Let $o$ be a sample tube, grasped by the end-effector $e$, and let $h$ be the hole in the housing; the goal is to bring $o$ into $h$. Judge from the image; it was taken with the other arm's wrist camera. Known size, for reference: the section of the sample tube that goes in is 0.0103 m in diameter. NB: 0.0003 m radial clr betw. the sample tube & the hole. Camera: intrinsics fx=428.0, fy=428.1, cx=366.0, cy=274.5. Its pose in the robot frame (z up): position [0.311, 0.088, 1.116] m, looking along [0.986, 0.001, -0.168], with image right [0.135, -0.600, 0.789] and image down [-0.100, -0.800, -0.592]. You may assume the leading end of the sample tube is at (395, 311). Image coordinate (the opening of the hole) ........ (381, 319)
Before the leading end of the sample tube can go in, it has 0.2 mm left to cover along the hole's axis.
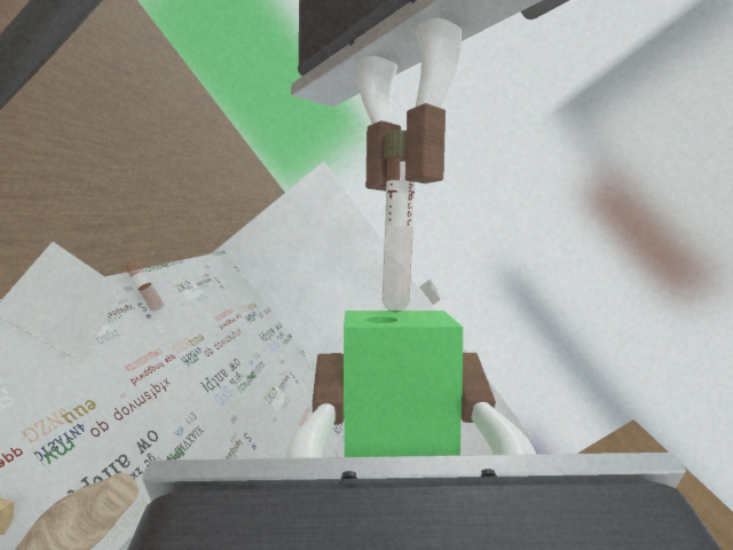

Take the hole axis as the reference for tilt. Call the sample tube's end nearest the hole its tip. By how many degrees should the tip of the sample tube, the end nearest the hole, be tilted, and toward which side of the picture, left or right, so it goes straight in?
2° to the right

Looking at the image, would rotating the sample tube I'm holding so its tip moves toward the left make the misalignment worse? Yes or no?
Yes

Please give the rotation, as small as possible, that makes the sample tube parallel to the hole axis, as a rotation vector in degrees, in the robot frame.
[-2, 0, -1]

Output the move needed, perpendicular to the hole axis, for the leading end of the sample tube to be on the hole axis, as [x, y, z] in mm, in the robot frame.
[-14.8, 2.2, -2.9]

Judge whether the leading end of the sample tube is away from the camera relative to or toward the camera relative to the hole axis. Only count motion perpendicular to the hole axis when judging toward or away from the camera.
Away

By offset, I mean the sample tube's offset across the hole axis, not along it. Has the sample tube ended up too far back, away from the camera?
Yes

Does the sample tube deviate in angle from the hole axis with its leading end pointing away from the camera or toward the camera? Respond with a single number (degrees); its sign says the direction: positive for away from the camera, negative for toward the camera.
1
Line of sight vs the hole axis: 78°
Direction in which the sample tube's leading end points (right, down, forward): [-0.04, 0.99, 0.12]
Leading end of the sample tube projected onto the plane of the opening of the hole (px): (395, 312)
